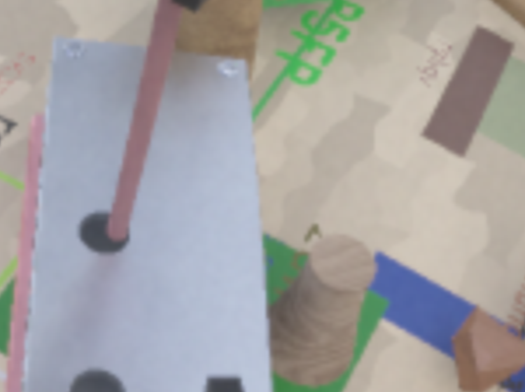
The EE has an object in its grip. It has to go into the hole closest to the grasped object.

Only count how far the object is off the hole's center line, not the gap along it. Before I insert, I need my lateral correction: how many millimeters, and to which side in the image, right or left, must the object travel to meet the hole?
2.7 mm, left
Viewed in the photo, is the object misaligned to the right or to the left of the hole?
Right
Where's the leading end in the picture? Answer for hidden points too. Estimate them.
(116, 232)
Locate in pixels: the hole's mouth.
(104, 232)
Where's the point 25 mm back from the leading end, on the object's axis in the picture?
(134, 157)
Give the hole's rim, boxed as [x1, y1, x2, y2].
[78, 211, 129, 254]
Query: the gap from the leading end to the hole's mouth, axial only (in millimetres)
2.3
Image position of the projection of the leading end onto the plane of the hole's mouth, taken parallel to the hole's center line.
(115, 238)
